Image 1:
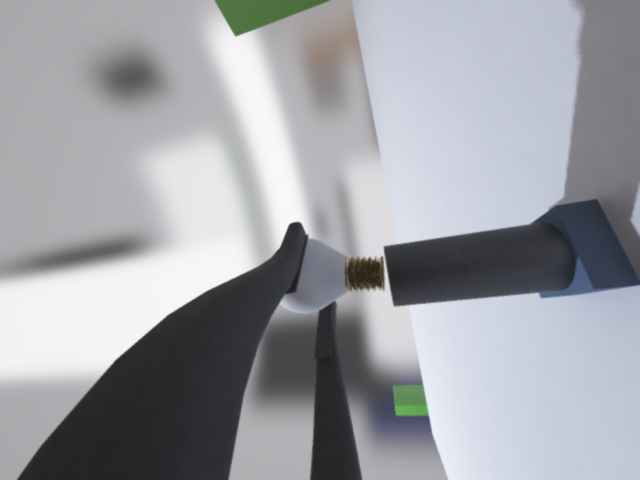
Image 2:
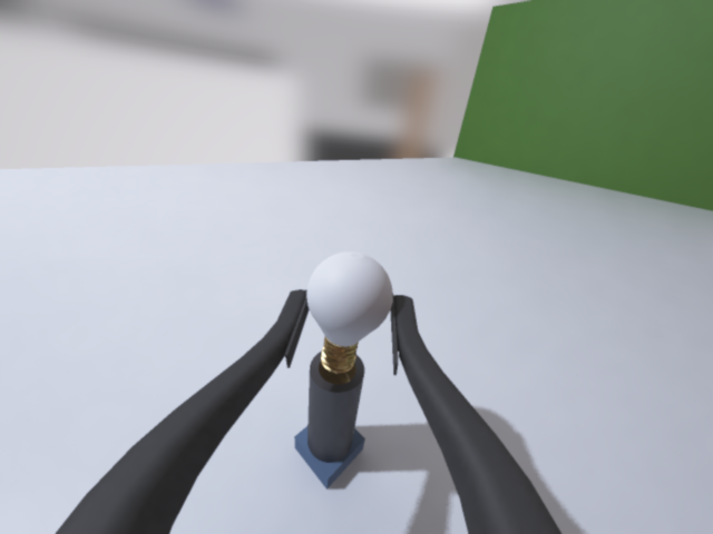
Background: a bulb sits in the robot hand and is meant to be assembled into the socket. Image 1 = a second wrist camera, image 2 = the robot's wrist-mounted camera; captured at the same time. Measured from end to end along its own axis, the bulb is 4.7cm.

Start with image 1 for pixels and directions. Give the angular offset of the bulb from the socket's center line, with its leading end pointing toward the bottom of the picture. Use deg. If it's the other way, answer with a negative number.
6
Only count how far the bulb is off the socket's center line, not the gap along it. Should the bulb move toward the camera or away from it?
toward
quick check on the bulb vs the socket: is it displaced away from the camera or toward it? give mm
away from the camera, 1.8 mm
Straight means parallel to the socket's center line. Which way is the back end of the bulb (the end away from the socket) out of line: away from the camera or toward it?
Away from the camera
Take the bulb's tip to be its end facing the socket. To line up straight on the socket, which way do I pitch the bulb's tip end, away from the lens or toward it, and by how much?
Away from the lens, 2°
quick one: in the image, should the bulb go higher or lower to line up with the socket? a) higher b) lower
b
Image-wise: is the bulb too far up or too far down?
Too far up
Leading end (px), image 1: (384, 273)
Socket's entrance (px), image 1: (388, 275)
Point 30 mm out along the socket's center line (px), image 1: (311, 285)
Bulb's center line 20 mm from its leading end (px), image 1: (332, 274)
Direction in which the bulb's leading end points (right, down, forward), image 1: [0.96, -0.05, -0.27]
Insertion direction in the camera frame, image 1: [0.96, -0.16, -0.22]
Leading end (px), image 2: (337, 361)
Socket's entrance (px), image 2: (337, 367)
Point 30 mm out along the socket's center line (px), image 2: (343, 309)
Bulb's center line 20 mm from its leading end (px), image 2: (345, 321)
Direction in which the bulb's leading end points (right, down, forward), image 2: [-0.17, 0.90, 0.40]
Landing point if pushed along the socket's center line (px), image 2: (337, 363)
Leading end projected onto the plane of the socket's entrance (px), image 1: (387, 272)
